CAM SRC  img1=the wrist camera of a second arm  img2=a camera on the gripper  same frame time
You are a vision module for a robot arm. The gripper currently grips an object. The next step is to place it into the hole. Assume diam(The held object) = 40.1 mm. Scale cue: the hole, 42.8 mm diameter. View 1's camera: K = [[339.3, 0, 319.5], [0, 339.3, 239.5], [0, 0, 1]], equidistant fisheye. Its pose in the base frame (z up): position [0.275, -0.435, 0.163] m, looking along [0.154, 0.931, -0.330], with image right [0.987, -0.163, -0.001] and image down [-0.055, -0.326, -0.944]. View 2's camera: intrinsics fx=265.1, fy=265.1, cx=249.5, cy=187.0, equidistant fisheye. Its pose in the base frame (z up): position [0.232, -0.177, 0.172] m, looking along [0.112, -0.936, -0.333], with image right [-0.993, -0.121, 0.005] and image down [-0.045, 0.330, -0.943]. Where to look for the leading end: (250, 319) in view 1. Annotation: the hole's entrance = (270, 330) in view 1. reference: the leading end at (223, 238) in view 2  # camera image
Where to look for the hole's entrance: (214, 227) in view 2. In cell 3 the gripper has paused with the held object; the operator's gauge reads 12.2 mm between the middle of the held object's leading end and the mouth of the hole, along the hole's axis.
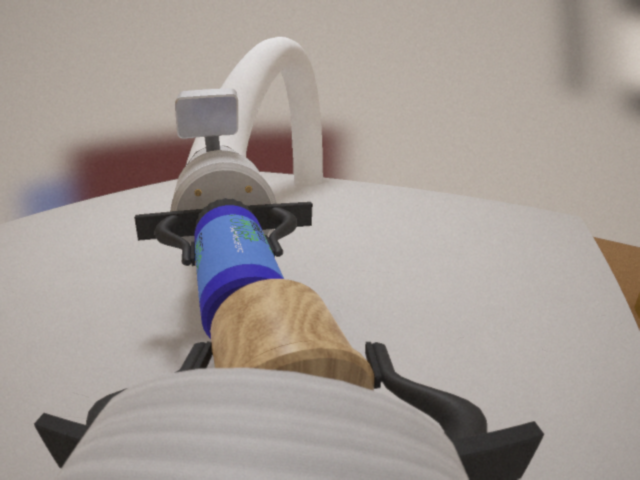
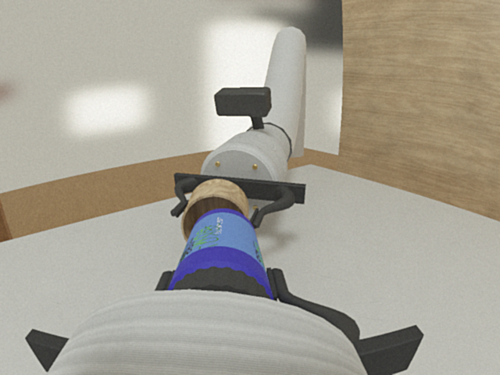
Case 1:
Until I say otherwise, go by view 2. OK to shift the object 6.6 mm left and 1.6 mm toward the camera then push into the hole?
No. Swing the object's rear end 4.5 degrees away from the camera, pivoting on its leading end. Then make that move, and push it straight in.
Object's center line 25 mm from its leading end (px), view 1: (240, 285)
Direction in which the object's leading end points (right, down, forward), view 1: [0.34, 0.47, -0.82]
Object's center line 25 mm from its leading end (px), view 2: (222, 255)
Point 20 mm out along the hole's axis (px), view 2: (212, 240)
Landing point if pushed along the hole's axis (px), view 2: (224, 231)
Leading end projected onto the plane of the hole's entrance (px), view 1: (255, 338)
